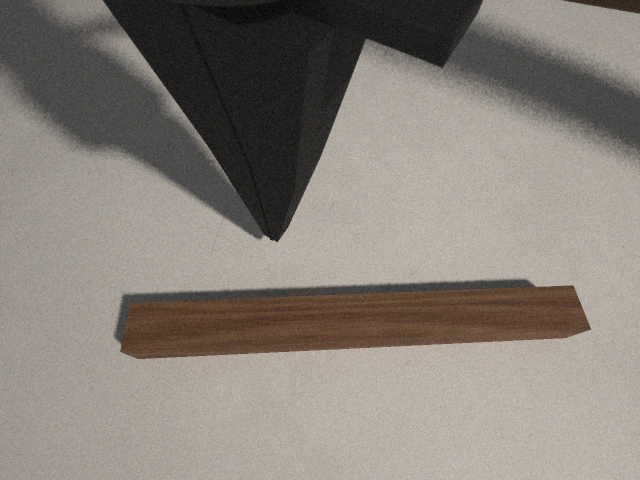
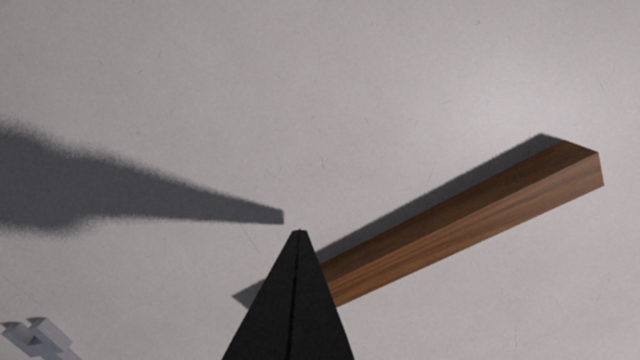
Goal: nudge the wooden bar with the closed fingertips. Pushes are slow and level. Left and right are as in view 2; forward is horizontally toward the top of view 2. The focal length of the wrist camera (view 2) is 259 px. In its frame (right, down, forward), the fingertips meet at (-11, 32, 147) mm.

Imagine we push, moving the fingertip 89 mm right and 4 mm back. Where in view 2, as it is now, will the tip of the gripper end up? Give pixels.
(453, 239)

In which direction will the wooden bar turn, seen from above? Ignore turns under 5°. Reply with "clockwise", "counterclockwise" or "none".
clockwise

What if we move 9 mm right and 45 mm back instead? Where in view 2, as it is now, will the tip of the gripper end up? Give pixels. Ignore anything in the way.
(315, 290)

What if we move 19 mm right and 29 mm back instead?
(333, 272)

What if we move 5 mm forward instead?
(299, 228)

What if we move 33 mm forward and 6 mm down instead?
(298, 178)

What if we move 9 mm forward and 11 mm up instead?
(298, 236)
